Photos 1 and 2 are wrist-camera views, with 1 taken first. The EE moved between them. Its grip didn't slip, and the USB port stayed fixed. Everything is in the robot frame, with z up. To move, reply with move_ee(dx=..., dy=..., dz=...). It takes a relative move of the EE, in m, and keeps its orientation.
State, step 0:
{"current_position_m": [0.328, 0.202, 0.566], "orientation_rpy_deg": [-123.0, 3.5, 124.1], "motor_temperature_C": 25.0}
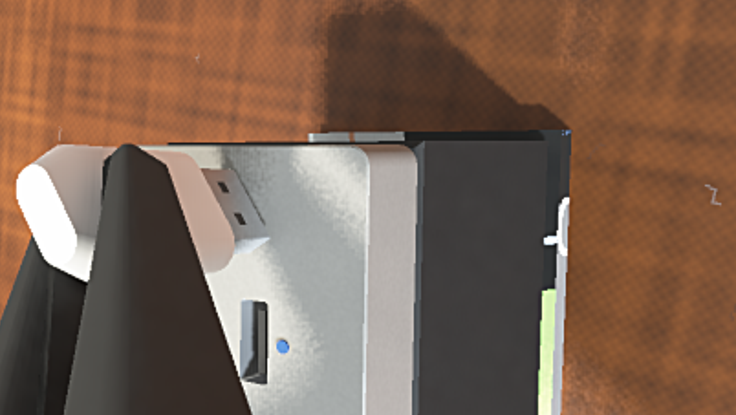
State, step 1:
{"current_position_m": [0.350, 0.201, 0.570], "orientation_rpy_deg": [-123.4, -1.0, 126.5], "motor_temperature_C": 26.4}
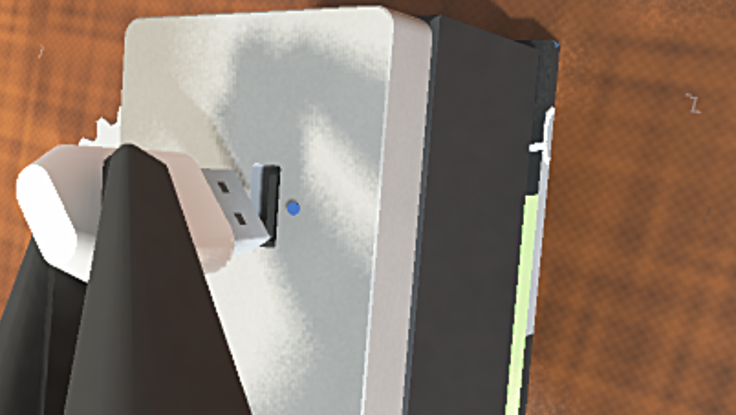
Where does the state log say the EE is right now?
[0.350, 0.201, 0.570]
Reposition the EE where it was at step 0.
move_ee(dx=-0.022, dy=0.001, dz=-0.004)
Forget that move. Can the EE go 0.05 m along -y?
move_ee(dx=0.000, dy=-0.050, dz=0.000)
